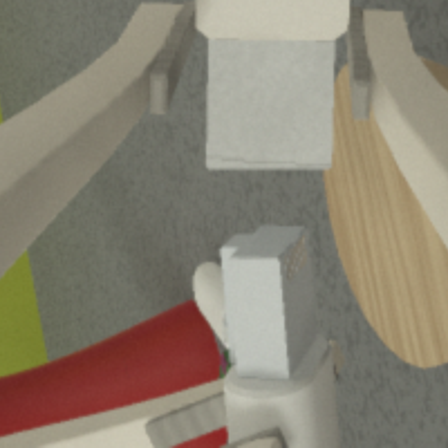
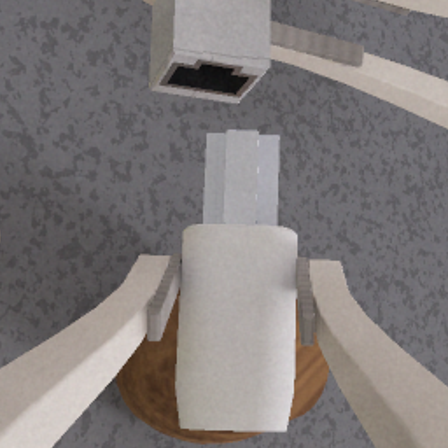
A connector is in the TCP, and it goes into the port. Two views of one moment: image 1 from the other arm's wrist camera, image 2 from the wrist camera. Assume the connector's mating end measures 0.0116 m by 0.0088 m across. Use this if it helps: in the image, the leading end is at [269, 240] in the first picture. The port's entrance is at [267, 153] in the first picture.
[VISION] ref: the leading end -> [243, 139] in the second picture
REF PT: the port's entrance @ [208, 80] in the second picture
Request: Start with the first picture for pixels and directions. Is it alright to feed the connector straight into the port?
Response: Not yet. Swing the connector's tail end 5.9 degrees to the left, pivoting on its leading end. Roll it 20.9 degrees clockwise, as seen from its tail end. Shift the connector 6.3 mm further from the camera. Then guide it straight in.
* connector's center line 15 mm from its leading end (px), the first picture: [278, 358]
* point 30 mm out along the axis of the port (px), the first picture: [262, 380]
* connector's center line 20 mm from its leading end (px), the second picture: [239, 261]
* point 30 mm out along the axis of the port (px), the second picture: [204, 259]
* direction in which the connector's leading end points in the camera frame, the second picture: [0.03, -0.97, 0.22]
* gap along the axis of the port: 9.3 mm
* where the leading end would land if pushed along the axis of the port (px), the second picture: [244, 86]
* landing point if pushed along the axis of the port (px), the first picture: [270, 166]
